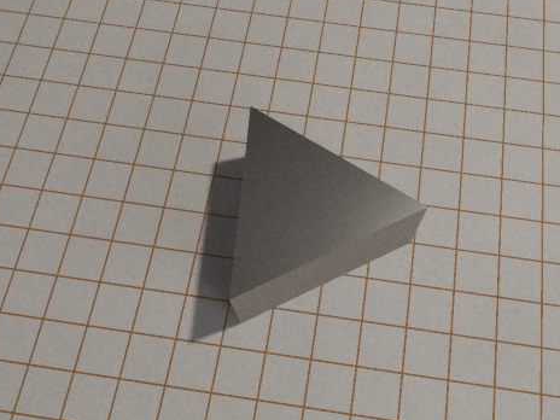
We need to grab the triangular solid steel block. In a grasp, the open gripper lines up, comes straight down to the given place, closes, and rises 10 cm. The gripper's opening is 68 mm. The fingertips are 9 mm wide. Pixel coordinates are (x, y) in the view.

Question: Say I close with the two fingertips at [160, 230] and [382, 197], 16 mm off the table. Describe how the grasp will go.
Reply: A finger hits the triangular solid steel block on the way in.
